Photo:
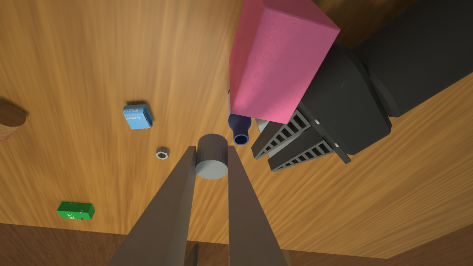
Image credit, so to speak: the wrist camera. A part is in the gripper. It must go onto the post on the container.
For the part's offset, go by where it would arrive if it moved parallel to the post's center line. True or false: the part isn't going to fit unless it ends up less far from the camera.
False
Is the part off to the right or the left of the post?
It's off to the left.
